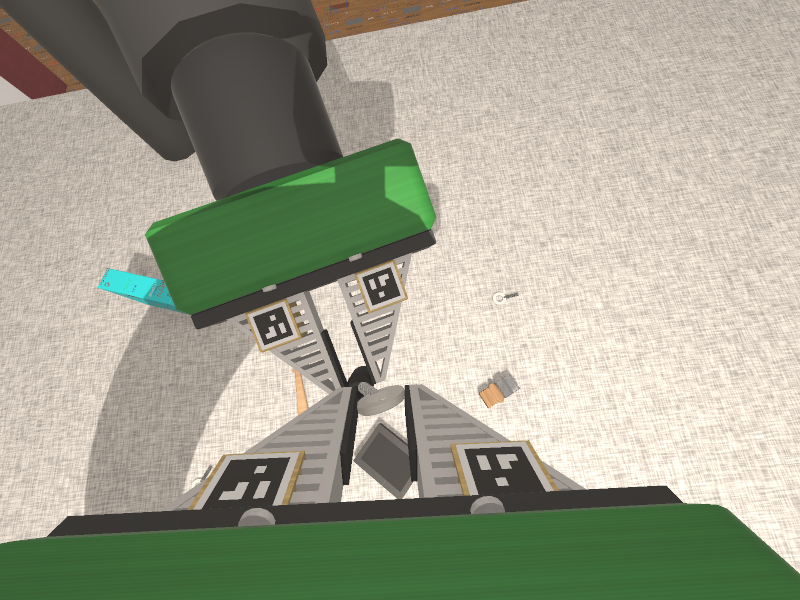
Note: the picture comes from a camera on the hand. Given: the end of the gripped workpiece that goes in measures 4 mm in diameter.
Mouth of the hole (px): (357, 393)
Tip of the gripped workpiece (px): (363, 387)
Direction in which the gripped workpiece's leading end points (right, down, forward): [-0.34, 0.07, 0.94]
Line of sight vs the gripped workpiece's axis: 17 deg
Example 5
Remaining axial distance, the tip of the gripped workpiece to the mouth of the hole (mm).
Hard to tell from nearly end-on: probably 0 to 13 mm. A look from the side would help.
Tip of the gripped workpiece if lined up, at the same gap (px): (355, 397)
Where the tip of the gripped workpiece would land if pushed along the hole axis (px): (364, 383)
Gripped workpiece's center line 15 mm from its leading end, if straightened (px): (359, 397)
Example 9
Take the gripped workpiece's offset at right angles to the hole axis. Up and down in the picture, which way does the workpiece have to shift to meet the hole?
Down
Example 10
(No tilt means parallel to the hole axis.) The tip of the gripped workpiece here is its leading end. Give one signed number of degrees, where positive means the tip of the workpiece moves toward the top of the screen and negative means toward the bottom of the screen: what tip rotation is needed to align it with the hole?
2
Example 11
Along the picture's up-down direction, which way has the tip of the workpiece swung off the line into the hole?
Downward
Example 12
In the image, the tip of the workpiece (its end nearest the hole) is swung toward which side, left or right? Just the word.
left
